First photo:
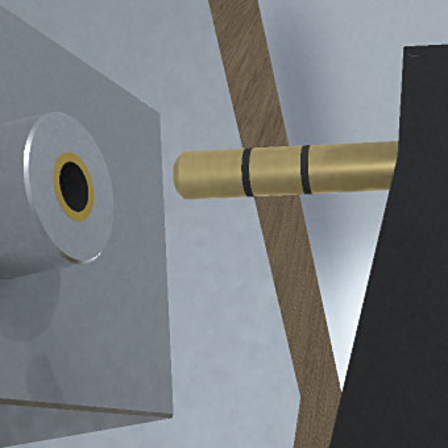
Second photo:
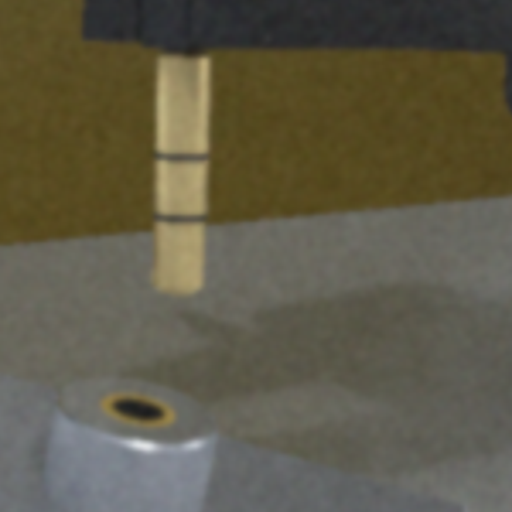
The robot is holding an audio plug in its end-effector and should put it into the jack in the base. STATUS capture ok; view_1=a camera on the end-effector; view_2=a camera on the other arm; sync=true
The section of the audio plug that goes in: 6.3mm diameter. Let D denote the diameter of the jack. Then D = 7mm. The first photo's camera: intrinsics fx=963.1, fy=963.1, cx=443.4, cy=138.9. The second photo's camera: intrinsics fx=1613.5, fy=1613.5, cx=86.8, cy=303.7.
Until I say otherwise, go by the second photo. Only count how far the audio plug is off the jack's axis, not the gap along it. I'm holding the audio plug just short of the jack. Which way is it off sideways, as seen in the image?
Right.

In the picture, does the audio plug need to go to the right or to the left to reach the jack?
It needs to go to the left.

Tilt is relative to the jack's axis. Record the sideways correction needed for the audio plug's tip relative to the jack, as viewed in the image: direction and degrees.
Left, 9°

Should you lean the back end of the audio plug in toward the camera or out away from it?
toward

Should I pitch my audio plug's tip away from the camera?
Yes.

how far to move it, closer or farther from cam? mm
closer, 1.9 mm

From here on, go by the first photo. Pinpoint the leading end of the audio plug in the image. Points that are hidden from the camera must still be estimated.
(178, 175)

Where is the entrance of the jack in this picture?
(74, 186)

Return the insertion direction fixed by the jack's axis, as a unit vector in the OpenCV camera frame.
[-0.97, 0.21, 0.16]

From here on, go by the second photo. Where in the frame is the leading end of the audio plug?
(177, 291)

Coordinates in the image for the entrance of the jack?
(138, 409)

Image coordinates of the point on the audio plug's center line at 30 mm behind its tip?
(185, 48)

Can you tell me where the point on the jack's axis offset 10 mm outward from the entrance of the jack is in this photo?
(152, 337)

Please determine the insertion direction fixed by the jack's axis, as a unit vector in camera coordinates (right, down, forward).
[-0.17, 0.93, 0.33]

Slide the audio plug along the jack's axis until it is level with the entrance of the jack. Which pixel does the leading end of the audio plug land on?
(154, 407)

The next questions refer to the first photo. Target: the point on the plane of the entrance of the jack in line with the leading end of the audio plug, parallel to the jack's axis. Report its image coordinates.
(67, 199)
